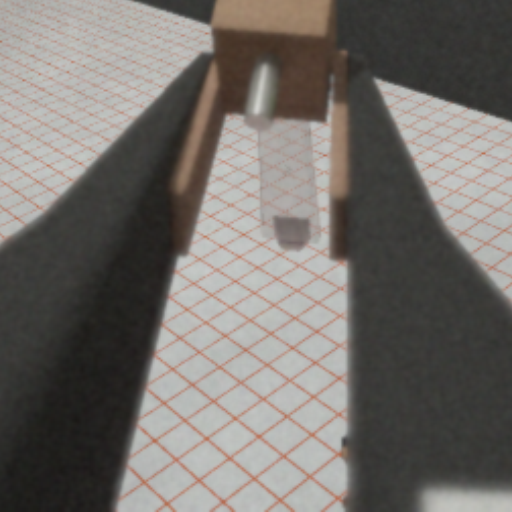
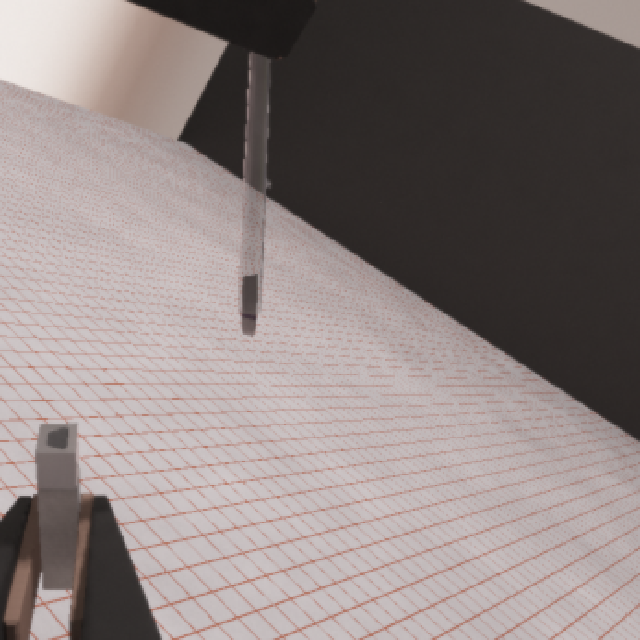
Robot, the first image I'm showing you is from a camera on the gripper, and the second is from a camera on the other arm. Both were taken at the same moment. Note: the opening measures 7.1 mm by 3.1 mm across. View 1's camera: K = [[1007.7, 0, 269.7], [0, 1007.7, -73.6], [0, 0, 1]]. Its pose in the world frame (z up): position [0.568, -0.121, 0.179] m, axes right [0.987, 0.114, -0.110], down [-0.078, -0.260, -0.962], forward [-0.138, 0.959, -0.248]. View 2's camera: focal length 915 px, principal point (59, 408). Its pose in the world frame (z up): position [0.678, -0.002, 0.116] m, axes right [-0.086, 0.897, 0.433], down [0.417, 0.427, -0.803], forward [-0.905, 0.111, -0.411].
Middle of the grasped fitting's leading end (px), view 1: (292, 246)
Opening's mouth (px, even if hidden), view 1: (382, 444)
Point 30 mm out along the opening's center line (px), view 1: (365, 362)
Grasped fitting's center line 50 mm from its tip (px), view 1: (280, 69)
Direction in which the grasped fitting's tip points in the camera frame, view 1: [0.05, 0.72, 0.69]
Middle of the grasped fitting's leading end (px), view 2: (248, 329)
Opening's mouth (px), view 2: (57, 437)
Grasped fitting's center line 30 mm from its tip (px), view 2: (256, 131)
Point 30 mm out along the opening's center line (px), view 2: (47, 237)
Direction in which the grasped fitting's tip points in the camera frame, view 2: [0.06, 0.86, 0.50]
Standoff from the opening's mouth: 11.5 mm
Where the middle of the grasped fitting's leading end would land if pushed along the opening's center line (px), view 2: (244, 398)
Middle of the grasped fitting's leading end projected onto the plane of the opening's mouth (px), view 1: (300, 278)

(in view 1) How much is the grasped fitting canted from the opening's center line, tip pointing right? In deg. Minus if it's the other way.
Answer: -6

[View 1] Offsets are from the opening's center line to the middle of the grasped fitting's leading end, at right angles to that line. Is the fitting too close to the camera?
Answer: No.

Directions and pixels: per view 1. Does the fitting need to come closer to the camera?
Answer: Yes.

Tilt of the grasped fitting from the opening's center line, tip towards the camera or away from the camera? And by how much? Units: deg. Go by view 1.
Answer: Away, 2°

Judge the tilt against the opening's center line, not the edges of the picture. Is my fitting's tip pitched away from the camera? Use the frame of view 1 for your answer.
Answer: Yes.

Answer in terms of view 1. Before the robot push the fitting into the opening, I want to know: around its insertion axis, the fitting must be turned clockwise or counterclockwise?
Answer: Counterclockwise

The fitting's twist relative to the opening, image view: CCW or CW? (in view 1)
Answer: CW
